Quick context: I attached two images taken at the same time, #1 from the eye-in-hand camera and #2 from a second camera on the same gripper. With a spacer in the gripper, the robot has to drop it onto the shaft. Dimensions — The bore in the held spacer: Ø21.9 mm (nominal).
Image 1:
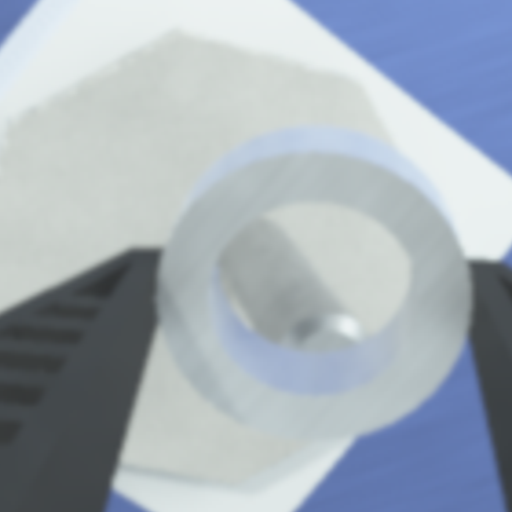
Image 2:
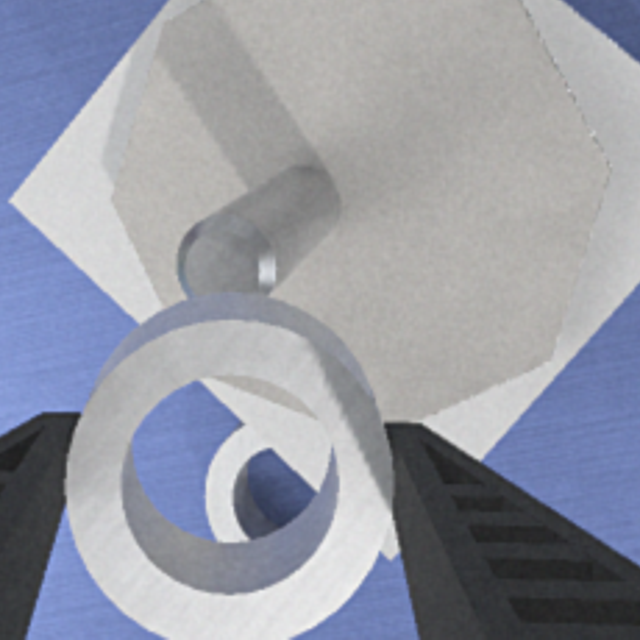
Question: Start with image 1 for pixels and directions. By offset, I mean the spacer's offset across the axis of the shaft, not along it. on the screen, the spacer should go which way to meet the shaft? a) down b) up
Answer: a
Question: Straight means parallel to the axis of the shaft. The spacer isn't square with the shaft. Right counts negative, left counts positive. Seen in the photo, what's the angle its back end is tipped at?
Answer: 14°
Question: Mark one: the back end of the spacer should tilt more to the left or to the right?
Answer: right
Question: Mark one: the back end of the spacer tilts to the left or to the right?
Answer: left
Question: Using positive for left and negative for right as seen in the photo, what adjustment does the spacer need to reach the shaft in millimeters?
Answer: -3.8 mm
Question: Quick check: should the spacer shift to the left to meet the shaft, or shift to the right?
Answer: It should shift to the right.
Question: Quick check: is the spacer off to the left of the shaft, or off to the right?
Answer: It's off to the left.
